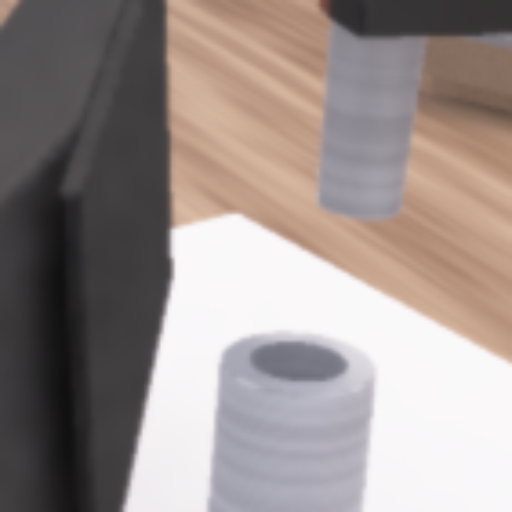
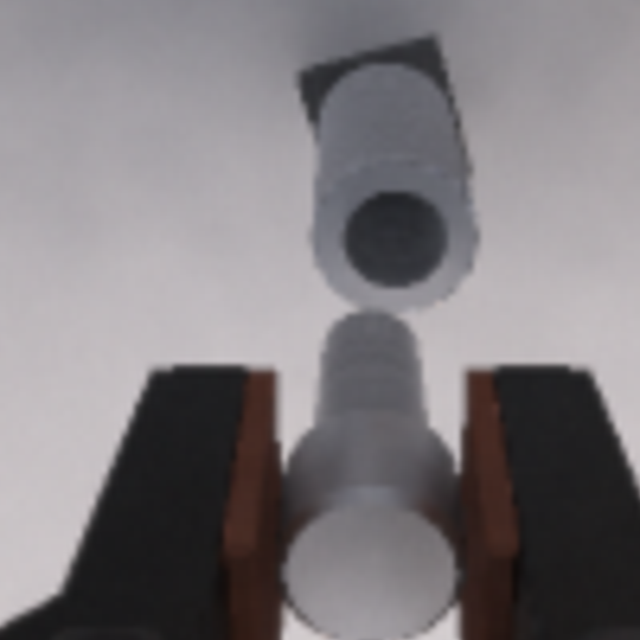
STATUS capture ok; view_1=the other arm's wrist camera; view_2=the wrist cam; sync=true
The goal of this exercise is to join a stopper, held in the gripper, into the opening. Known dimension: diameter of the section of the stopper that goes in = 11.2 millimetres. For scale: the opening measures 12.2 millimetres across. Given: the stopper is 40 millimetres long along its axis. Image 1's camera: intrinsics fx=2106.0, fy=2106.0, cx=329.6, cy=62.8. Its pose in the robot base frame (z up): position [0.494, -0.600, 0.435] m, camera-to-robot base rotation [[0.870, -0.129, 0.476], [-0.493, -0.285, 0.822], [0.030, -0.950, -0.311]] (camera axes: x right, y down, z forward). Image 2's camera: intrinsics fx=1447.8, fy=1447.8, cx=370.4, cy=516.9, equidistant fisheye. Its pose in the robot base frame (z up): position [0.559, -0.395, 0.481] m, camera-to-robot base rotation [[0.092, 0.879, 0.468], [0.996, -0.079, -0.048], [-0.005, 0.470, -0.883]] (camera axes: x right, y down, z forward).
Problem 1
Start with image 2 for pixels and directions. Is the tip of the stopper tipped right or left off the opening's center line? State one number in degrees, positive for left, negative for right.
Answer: -1
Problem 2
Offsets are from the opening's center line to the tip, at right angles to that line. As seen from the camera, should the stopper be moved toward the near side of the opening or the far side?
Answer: near
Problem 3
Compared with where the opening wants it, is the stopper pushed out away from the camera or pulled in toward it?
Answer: Pushed out
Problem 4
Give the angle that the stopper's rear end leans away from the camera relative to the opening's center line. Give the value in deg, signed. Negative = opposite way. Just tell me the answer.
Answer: 0
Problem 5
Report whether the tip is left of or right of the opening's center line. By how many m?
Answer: 0.0034 m left
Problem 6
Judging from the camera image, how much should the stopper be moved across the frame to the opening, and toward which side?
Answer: 3.4 mm toward the right
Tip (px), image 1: (358, 204)
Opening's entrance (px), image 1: (298, 361)
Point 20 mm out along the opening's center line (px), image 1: (313, 206)
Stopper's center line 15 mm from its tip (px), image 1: (372, 83)
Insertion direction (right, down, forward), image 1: [-0.09, 0.96, 0.26]
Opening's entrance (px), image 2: (395, 239)
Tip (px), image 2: (370, 354)
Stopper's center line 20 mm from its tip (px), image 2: (370, 450)
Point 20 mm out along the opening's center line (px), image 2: (401, 310)
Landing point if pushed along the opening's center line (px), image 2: (368, 275)
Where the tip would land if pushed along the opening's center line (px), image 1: (342, 368)
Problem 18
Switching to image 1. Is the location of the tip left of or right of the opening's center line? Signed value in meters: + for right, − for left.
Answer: 0.0054
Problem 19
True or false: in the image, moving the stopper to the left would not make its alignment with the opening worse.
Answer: True
